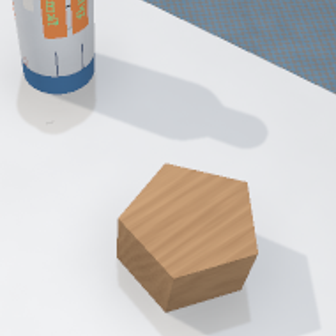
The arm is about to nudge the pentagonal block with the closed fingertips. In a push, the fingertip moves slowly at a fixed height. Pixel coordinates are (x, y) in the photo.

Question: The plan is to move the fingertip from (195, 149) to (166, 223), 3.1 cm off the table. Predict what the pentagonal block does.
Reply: It slides, and turns counterclockwise by about 25° (seen from above).

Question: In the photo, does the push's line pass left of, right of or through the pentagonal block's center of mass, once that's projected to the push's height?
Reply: Left of it

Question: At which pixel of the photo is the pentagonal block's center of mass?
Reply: (187, 238)

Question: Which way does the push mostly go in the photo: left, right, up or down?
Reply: down
